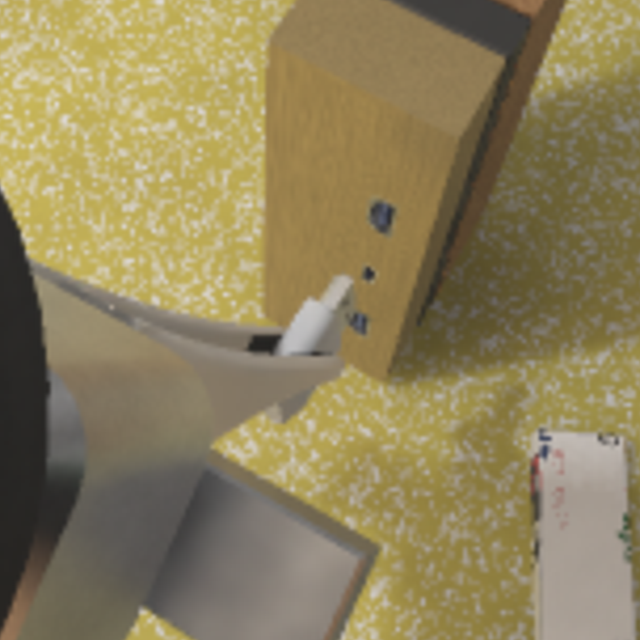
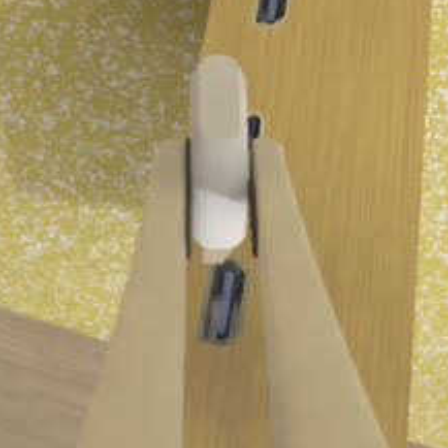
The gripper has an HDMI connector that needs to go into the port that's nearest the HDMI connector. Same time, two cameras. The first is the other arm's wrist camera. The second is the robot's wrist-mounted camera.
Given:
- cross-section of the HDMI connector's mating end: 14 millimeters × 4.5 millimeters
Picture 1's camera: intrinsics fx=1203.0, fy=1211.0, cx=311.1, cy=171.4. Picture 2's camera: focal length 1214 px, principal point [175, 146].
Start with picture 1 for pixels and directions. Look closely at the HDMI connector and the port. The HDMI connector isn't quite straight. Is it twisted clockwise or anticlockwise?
anticlockwise

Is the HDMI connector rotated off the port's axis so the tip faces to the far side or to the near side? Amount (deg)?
1° to the far side

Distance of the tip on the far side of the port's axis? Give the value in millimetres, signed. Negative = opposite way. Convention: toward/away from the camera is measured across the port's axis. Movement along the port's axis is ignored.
+2.7

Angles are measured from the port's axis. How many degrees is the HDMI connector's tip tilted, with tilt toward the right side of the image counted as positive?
2°

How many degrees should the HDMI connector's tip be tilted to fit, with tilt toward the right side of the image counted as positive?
-2°
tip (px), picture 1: [346, 289]
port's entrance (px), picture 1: [381, 216]
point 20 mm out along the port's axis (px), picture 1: [337, 289]
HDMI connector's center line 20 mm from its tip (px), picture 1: [298, 364]
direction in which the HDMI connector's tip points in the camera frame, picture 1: [0.52, -0.74, 0.43]
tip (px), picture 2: [217, 222]
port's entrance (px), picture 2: [225, 299]
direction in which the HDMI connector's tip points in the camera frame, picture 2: [0.02, 0.57, 0.82]
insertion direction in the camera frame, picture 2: [0.05, 0.59, 0.81]
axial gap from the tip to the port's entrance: 17.9 mm
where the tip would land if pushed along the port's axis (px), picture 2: [219, 282]
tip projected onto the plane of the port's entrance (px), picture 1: [385, 224]
